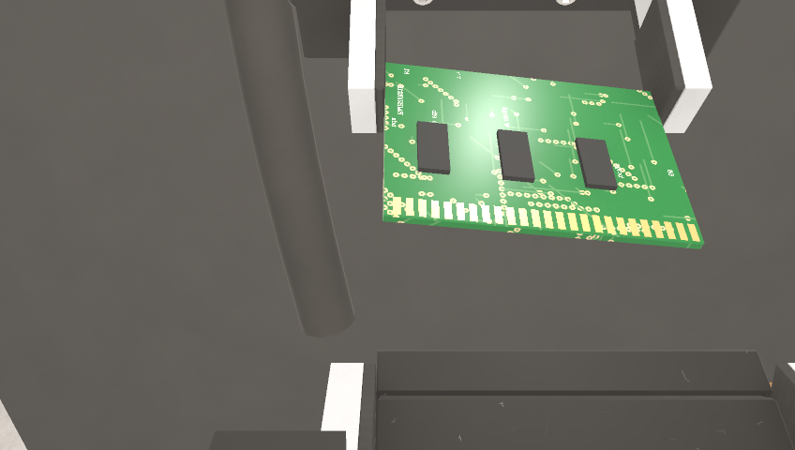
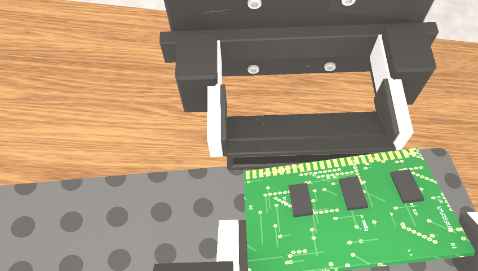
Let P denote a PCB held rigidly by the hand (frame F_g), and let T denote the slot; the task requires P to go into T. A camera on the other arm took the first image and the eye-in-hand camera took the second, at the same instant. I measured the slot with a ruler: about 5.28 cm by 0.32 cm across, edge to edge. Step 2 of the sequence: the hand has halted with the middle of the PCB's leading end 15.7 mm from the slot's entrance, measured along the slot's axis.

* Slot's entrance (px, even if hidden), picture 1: (563, 361)
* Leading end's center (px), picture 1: (546, 233)
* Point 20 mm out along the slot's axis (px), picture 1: (545, 260)
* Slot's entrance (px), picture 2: (310, 159)
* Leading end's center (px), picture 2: (328, 161)
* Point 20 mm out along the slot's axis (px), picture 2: (320, 201)
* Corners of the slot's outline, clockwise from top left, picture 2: (233, 158), (388, 153), (387, 160), (233, 166)
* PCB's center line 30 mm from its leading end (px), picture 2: (351, 239)
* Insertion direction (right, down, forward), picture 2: [-0.01, -0.58, 0.81]
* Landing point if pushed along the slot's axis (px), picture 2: (320, 130)
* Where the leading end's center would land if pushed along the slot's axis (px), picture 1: (561, 317)

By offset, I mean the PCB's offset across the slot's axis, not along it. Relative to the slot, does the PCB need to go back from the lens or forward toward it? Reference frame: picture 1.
Back from the lens, 12.4 mm.

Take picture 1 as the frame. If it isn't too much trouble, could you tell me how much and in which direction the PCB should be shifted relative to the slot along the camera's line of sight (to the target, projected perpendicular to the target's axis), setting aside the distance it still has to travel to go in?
12.4 mm away from the camera

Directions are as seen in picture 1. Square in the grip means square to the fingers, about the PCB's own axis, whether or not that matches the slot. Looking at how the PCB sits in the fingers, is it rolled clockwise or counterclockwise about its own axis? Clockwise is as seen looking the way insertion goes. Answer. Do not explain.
Counterclockwise

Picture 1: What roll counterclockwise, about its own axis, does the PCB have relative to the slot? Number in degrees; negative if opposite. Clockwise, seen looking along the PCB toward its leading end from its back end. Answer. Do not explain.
8

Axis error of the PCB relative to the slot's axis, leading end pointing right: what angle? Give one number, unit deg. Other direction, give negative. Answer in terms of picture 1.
0
